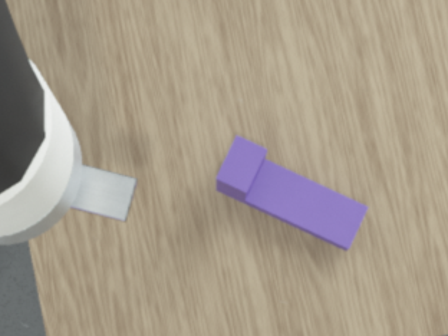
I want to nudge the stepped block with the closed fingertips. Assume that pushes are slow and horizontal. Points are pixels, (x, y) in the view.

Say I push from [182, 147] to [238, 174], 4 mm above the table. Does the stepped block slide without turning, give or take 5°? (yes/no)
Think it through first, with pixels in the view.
In the view, it goes mostly right.
The center of mass is at [275, 188].
The push's line passes through the center of mass.
Pushing right, through the center of mass, slides it with almost no turn.
Answer: yes
